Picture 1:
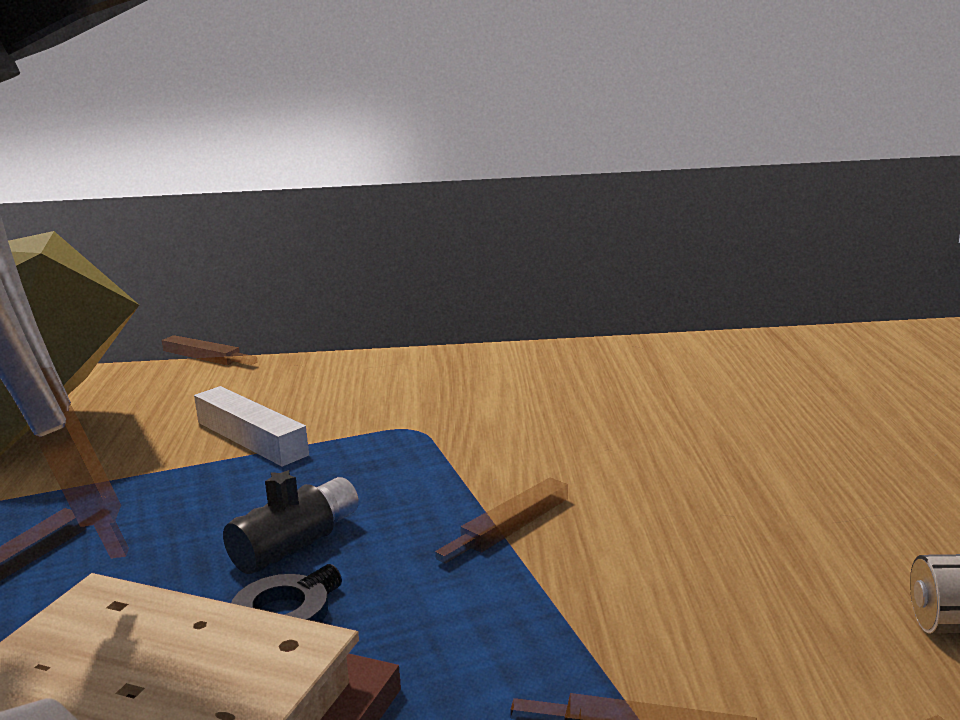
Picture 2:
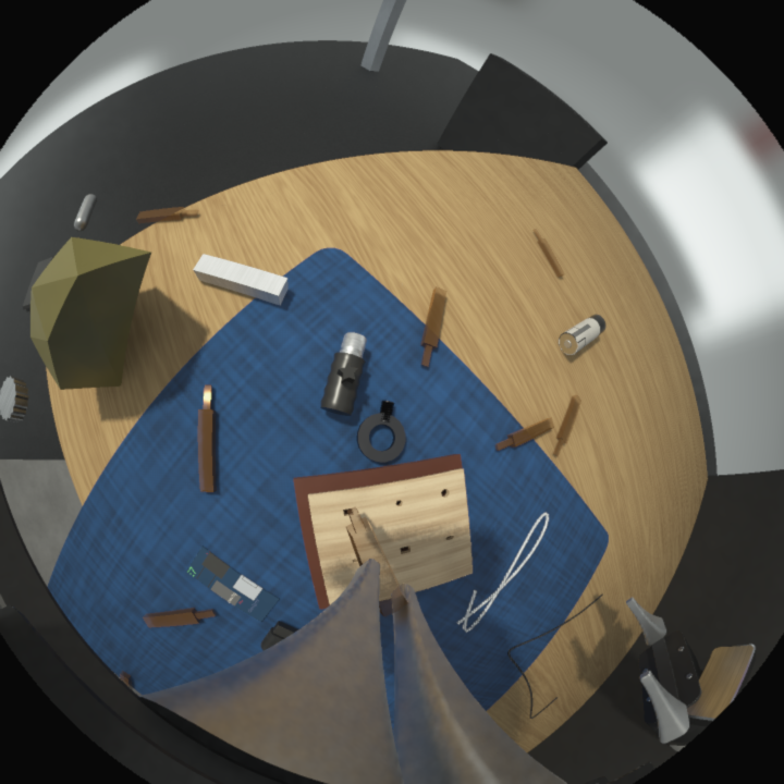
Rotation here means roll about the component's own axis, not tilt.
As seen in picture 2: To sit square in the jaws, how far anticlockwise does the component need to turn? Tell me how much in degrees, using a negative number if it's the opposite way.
20
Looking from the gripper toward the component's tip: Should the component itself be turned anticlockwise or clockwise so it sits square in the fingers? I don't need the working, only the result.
Anticlockwise
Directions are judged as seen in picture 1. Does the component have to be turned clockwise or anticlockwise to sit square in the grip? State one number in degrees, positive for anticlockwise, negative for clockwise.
20
